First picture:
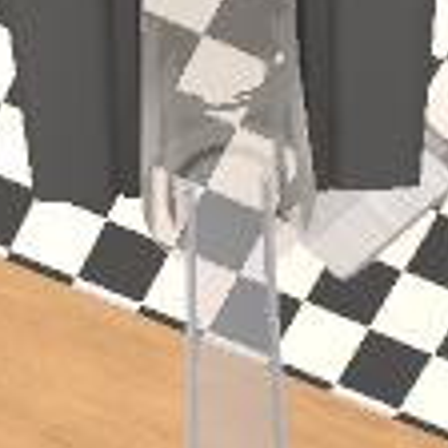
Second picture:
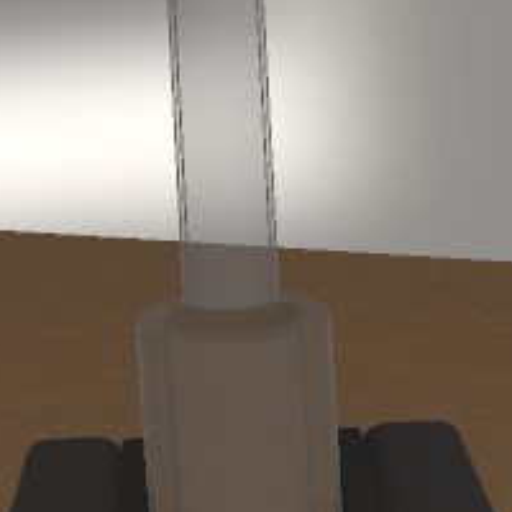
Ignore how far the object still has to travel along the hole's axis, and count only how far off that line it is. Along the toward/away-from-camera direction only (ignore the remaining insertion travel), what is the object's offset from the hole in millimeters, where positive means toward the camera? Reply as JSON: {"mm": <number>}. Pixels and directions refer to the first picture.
{"mm": 1.9}
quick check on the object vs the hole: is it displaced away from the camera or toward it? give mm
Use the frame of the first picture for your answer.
toward the camera, 1.9 mm
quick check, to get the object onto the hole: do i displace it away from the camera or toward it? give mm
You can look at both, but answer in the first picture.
away from the camera, 1.9 mm
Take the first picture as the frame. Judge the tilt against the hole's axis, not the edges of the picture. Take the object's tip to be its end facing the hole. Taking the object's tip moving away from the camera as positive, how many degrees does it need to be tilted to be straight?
4.6°
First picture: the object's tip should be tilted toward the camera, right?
no
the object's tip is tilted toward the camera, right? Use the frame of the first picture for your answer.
yes
